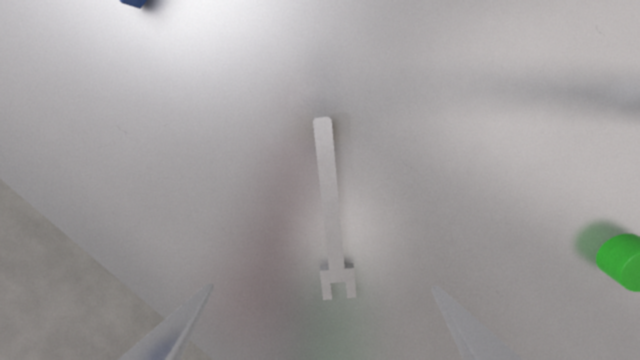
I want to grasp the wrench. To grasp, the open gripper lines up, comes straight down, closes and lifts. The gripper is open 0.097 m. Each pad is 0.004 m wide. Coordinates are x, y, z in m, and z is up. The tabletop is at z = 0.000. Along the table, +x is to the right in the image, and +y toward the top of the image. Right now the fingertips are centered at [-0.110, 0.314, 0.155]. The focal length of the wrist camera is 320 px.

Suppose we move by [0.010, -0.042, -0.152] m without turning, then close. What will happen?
It's held firmly, and lifts cleanly.

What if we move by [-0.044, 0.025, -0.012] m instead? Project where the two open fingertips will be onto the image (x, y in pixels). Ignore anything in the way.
[119, 223] and [333, 225]

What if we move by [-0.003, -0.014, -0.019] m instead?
[222, 284] and [410, 286]
